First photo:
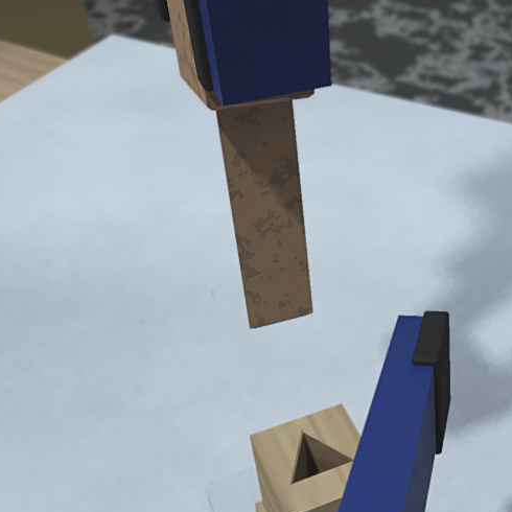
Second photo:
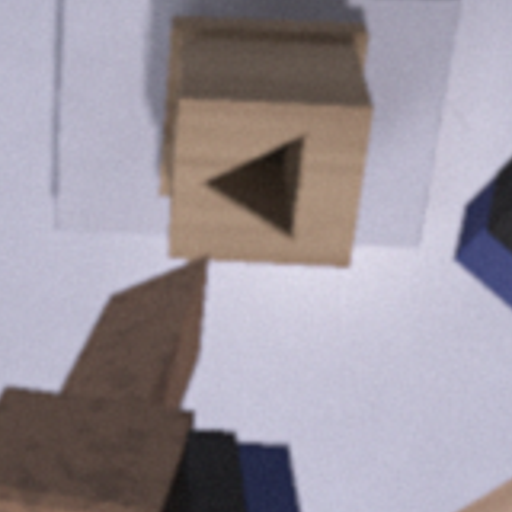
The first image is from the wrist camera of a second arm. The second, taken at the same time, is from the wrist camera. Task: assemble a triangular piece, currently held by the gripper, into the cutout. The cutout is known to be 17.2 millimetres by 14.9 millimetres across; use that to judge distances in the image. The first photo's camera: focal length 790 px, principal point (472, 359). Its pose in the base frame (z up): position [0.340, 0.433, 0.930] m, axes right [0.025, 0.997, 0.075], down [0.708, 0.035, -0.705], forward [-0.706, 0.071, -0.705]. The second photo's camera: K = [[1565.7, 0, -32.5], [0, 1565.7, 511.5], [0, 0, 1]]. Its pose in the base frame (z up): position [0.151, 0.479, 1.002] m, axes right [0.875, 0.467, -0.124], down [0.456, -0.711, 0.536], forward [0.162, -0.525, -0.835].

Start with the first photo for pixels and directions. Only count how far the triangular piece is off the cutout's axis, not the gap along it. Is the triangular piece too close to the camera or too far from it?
Too far
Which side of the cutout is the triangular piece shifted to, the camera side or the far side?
The far side, 12.8 mm.
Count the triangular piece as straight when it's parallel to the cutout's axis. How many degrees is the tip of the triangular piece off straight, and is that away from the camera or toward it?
9.0°, toward the camera
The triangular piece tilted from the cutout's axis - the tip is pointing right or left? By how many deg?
0.0°
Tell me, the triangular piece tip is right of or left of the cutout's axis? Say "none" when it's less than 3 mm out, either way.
Left
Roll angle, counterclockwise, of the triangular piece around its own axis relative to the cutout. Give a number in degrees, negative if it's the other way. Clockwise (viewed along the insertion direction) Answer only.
0.0
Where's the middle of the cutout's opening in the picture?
(316, 457)
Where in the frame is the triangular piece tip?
(276, 314)
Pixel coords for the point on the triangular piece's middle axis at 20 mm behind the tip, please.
(266, 239)
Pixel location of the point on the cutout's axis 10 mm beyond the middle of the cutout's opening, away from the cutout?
(314, 432)
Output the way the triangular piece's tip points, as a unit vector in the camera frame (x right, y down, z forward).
[-0.04, 0.81, 0.59]
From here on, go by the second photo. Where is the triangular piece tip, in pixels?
(174, 299)
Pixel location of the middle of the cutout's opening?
(267, 186)
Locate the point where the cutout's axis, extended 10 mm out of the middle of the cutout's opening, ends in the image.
(269, 209)
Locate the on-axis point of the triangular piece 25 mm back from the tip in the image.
(141, 373)
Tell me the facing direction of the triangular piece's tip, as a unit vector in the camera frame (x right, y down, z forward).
[0.27, -0.48, 0.83]
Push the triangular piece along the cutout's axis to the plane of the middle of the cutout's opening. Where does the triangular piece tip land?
(177, 193)
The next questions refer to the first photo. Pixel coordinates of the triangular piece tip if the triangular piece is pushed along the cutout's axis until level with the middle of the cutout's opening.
(290, 423)
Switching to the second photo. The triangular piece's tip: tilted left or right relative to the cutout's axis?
Right
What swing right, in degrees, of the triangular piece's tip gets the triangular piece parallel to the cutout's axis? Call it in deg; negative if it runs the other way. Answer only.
-8.3
